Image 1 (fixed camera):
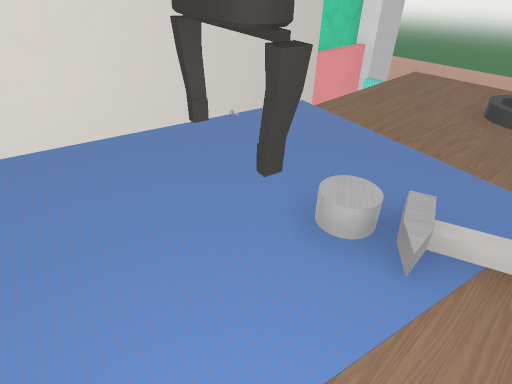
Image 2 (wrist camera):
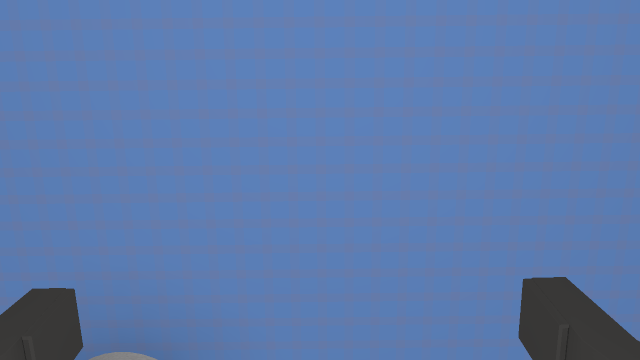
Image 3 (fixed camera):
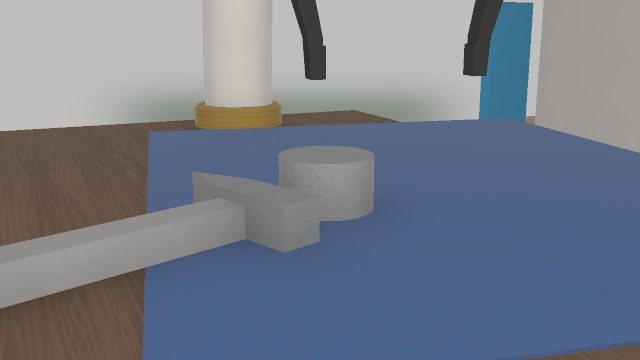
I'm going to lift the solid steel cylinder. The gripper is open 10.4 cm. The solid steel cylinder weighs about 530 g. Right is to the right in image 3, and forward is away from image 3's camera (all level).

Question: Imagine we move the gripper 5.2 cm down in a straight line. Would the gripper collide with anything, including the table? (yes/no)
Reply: no
